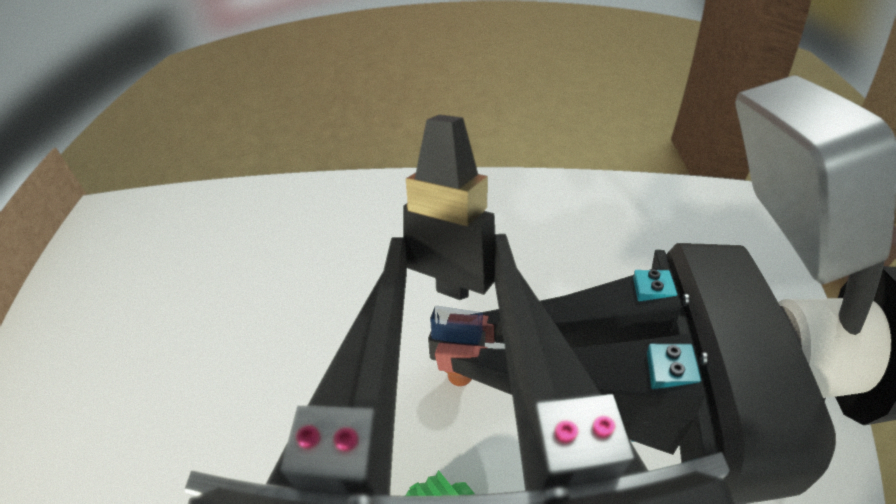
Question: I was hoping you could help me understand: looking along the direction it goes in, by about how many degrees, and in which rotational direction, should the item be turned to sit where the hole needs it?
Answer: 17° counterclockwise
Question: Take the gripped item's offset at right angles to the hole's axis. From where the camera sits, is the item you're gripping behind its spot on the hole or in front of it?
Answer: Behind
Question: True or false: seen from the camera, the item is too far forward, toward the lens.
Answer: False
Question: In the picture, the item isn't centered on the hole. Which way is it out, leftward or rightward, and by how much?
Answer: Leftward, 2.4 mm
